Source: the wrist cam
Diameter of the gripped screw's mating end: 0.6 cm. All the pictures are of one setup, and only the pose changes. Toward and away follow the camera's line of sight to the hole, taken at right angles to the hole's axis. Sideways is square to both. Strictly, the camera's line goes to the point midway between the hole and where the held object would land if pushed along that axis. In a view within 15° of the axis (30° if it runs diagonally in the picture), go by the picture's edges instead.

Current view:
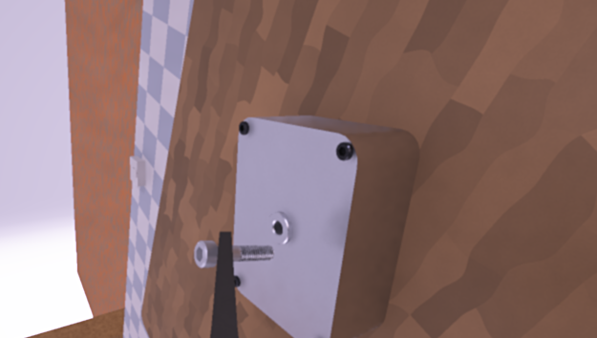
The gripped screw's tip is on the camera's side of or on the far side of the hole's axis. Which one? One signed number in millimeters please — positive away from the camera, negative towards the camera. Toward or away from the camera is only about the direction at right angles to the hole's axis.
-13.4
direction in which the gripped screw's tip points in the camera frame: [0.86, 0.04, 0.51]

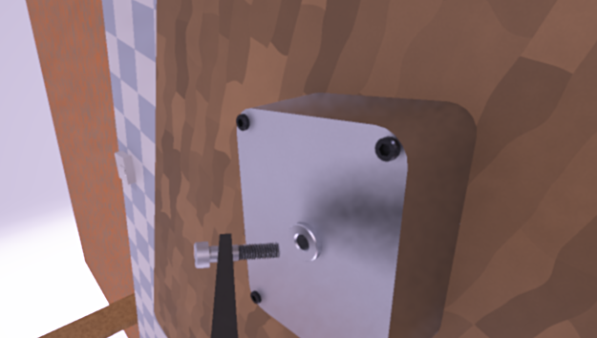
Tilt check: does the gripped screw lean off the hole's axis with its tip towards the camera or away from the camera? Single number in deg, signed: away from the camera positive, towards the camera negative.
-19
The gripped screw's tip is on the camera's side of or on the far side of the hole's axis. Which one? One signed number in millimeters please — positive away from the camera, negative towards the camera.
5.5
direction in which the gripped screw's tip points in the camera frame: [0.99, -0.05, 0.12]

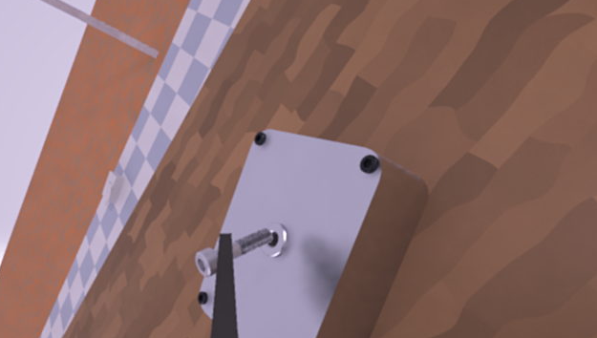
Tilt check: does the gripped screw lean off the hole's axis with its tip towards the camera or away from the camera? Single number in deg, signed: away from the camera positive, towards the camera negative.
-4
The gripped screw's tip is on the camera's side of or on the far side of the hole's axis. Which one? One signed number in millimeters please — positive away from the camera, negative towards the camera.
-7.6
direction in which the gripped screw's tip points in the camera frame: [0.81, -0.31, 0.50]

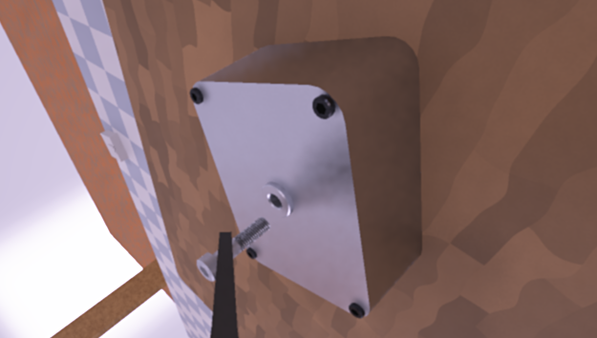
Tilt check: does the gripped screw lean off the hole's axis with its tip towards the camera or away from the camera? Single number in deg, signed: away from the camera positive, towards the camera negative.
0
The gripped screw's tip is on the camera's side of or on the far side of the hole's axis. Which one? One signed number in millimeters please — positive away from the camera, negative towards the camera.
4.0
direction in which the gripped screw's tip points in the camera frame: [0.74, -0.54, 0.40]

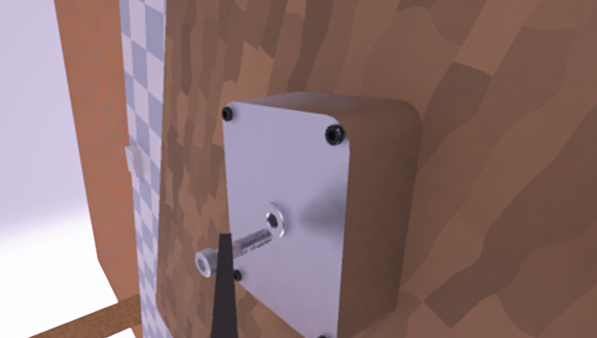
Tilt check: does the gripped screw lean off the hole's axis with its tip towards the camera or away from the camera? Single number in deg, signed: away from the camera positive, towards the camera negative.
1
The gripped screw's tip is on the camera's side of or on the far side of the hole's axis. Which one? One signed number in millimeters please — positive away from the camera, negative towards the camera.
-5.6
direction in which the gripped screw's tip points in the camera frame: [0.81, -0.31, 0.50]

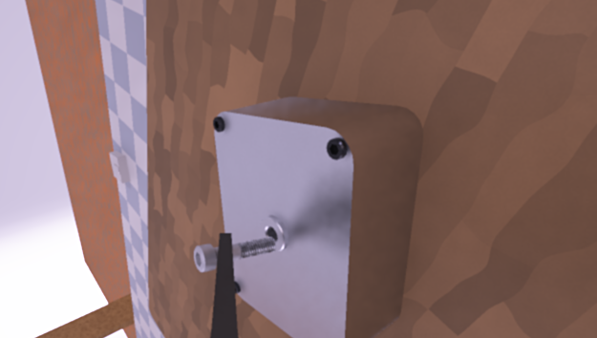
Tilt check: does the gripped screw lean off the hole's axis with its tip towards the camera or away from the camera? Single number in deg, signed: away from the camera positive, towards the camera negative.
-2
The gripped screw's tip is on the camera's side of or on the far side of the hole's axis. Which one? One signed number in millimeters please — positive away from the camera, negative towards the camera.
-3.2
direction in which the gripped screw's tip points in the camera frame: [0.89, -0.13, 0.43]

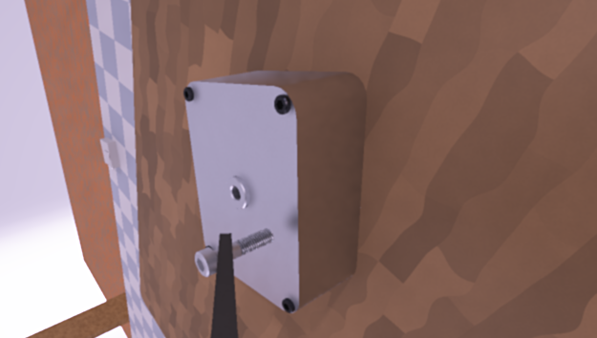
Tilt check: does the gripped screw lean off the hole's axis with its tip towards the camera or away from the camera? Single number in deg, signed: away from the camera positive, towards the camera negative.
-3
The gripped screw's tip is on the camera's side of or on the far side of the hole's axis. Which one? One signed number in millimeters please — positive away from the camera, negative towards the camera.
-17.6
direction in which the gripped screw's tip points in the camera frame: [0.83, -0.31, 0.46]

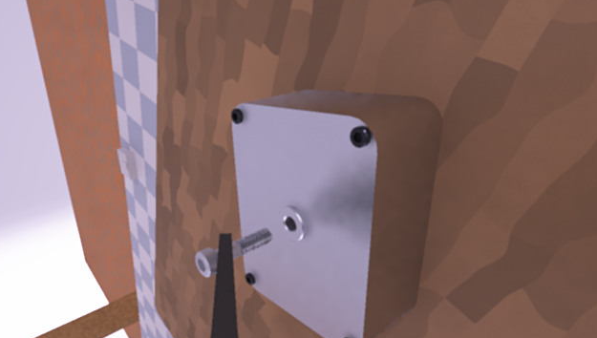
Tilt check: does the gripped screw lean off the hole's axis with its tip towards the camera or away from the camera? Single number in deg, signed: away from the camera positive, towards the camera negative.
0
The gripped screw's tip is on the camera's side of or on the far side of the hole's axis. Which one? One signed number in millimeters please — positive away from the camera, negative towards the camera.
0.0
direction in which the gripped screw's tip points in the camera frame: [0.81, -0.31, 0.50]
